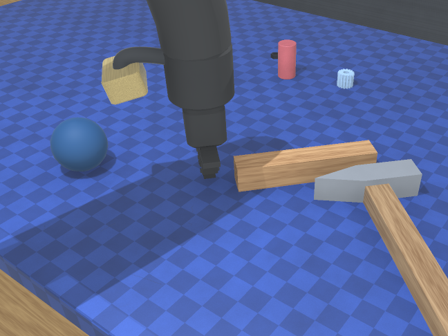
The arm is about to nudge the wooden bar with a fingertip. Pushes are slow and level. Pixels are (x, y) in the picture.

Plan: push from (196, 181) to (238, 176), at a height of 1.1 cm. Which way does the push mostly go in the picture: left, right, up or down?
right

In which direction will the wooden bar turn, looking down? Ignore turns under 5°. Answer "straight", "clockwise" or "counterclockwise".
straight
